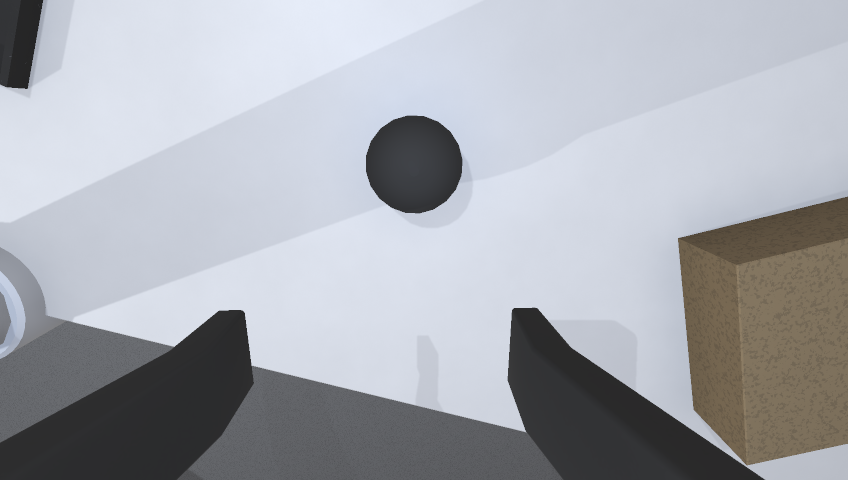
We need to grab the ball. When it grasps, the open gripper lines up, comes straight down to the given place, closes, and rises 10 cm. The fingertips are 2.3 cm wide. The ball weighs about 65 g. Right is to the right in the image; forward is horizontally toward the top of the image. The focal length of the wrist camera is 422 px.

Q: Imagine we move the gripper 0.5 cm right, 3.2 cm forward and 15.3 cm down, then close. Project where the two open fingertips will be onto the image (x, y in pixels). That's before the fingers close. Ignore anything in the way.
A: (348, 166) and (467, 166)

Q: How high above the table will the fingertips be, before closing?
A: 3.7 cm

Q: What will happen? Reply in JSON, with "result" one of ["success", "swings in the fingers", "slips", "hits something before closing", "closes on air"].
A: {"result": "success"}
